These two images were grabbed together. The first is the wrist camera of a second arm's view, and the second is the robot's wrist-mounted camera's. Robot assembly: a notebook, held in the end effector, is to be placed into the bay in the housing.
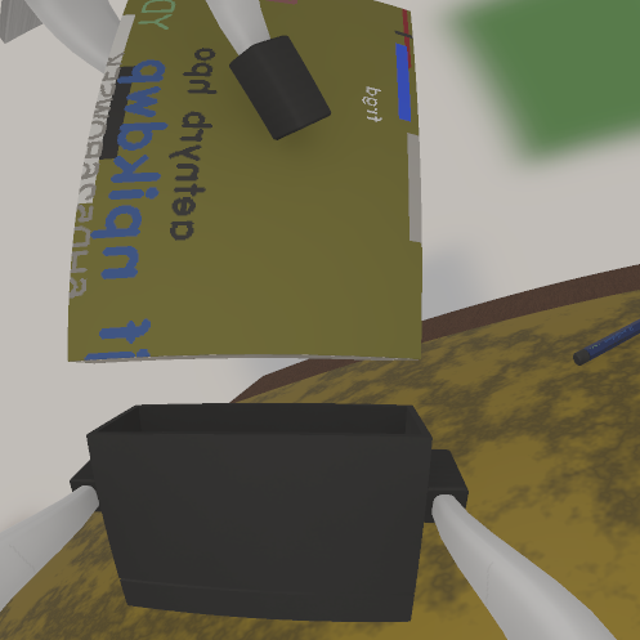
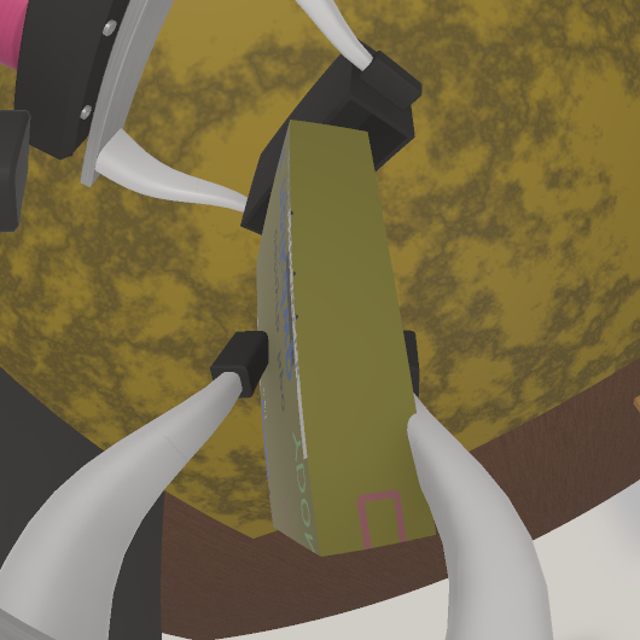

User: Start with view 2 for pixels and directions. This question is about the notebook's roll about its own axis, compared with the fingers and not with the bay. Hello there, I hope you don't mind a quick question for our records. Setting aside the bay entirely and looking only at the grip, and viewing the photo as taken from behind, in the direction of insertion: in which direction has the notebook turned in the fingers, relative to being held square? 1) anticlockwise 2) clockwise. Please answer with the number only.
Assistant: 2
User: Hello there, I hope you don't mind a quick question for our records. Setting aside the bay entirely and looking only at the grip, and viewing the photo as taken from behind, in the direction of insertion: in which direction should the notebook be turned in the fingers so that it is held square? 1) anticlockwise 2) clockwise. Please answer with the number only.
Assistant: 1
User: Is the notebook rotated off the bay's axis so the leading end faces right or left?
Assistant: left
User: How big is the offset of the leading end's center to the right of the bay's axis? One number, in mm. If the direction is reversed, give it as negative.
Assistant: -4
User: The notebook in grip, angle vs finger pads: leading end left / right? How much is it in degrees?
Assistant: left, 8°
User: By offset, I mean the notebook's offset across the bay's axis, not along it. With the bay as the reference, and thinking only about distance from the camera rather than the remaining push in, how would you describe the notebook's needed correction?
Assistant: Further from the camera
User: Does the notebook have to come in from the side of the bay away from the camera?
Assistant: No
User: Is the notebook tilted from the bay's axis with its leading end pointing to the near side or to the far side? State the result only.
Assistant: near side
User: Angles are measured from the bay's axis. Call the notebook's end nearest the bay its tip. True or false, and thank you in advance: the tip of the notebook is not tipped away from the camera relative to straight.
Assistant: True
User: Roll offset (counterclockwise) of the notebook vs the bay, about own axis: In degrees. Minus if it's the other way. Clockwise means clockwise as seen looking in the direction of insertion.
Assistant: 19
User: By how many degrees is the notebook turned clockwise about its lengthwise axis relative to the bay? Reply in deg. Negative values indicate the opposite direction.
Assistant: -19
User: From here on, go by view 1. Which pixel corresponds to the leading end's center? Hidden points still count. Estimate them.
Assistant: (246, 356)
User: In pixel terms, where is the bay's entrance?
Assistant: (256, 416)
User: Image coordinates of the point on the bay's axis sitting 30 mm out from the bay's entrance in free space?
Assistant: (253, 276)
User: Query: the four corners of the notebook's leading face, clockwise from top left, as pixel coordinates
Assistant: (67, 361), (420, 359), (379, 360), (94, 363)
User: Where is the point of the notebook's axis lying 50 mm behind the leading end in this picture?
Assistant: (256, 134)
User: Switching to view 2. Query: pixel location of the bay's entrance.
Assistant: (315, 184)
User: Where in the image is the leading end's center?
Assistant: (301, 205)
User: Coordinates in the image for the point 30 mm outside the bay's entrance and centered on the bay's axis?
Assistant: (307, 251)
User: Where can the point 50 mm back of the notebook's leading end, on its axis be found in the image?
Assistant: (310, 357)
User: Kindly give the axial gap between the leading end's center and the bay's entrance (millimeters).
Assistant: 14 mm
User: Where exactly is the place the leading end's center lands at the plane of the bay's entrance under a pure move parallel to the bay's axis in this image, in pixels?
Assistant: (305, 177)
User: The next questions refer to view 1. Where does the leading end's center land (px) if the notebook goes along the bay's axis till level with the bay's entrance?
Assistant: (249, 422)
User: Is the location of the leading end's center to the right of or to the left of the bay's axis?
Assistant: left
